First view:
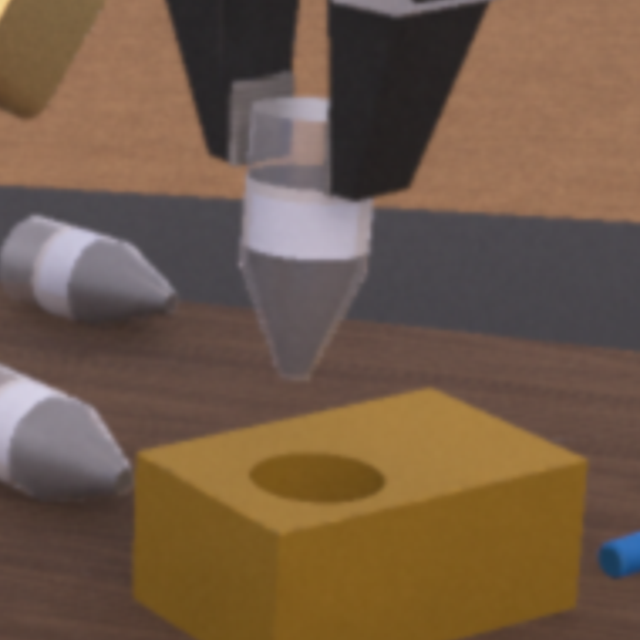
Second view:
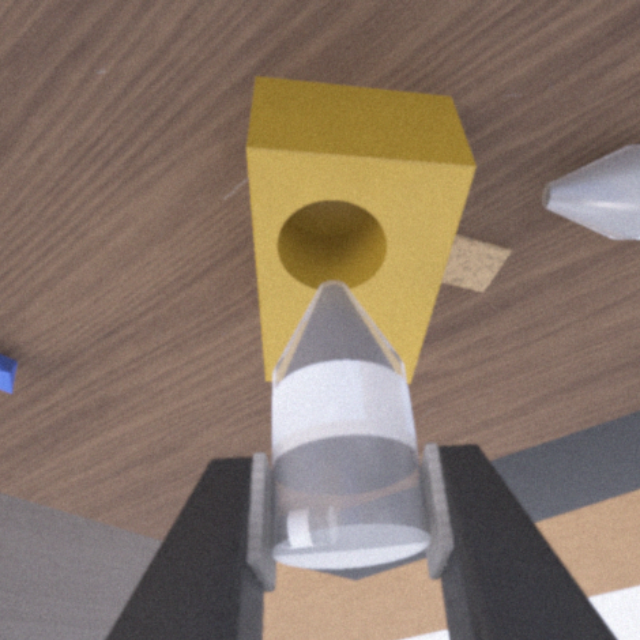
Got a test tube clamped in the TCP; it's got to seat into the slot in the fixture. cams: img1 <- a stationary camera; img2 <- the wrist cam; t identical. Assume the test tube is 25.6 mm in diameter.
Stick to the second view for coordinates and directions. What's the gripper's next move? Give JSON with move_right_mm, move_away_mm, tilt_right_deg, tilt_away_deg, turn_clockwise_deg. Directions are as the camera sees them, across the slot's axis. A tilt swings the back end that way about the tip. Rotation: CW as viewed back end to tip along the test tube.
{"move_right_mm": 0.3, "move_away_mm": 8.2, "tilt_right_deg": -1, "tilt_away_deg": -4, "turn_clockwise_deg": 0}

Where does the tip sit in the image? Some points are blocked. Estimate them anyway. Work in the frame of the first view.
(293, 376)

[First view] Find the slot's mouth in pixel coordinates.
(317, 477)

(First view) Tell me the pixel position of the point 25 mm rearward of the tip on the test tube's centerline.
(303, 259)

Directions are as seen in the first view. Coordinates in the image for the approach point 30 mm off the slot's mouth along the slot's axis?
(323, 344)

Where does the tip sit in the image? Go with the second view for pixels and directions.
(333, 290)

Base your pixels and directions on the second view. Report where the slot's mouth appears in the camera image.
(332, 249)

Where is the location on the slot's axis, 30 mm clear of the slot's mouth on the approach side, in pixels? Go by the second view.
(336, 334)

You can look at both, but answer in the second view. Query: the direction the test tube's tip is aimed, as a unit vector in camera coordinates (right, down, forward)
[-0.10, -0.86, 0.50]

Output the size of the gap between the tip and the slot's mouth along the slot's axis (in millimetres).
25

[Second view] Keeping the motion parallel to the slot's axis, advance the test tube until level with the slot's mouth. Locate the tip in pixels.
(330, 222)

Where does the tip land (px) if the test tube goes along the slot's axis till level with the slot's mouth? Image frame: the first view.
(289, 486)

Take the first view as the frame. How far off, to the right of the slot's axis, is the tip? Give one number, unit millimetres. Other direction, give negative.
-6

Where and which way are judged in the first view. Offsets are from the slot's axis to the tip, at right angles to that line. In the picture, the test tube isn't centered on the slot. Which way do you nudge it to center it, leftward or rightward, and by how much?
Rightward, 6 mm
